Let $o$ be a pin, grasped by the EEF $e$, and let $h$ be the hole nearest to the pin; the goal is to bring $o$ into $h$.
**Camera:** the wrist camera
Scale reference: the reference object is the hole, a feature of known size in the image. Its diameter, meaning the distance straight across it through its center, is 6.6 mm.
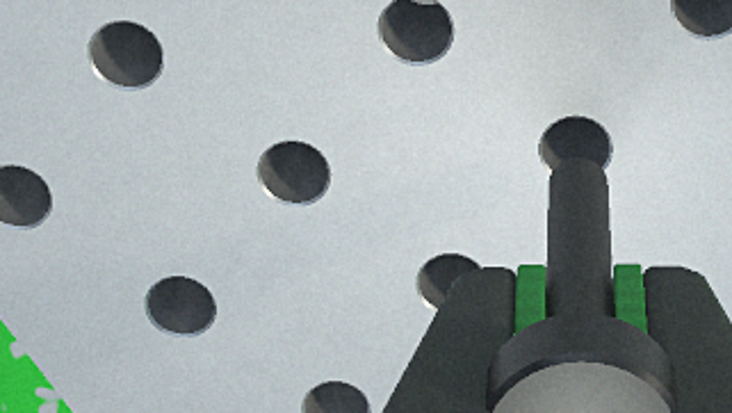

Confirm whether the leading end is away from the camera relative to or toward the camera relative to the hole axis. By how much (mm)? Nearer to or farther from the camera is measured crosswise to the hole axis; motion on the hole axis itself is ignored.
0.3 mm away
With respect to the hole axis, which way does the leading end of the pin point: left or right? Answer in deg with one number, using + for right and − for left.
0
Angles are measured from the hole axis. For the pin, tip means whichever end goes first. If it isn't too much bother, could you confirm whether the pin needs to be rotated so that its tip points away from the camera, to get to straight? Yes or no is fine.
No
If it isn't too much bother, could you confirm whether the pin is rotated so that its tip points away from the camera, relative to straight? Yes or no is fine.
Yes
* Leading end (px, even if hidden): (578, 182)
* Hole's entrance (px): (575, 149)
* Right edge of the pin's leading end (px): (601, 182)
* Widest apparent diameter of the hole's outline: 68 px
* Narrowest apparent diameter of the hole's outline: 61 px
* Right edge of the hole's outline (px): (609, 149)
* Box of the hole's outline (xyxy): [541, 118, 609, 180]
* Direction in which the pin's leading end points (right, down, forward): [0.00, -0.41, 0.91]
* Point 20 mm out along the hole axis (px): (576, 250)
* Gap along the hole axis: 6.4 mm
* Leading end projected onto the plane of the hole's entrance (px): (577, 152)
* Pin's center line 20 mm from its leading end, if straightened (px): (579, 290)
